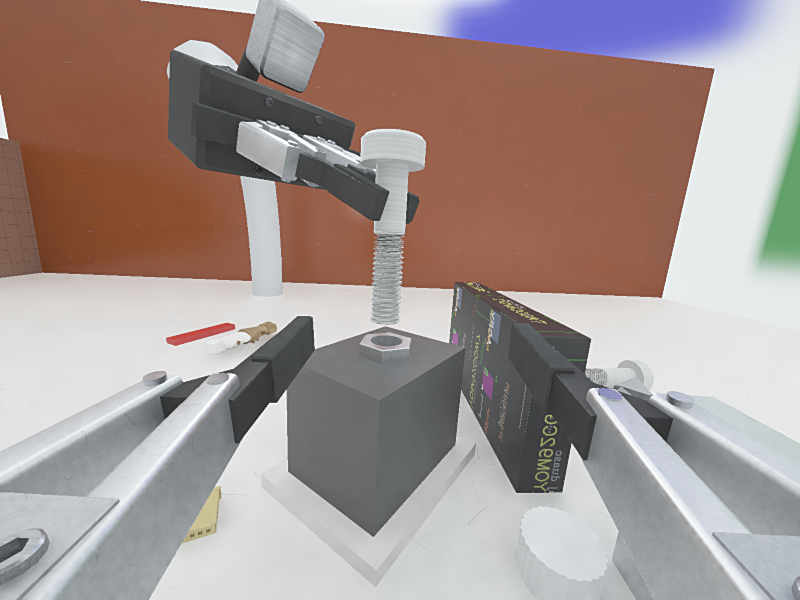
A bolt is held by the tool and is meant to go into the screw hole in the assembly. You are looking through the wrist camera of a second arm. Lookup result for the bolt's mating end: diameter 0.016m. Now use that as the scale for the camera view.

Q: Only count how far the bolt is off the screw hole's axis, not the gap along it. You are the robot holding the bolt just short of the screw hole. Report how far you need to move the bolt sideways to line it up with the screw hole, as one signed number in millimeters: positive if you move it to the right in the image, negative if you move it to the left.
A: +1.2 mm
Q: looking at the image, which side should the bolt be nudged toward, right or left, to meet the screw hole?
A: right
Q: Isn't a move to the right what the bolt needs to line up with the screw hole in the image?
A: Yes
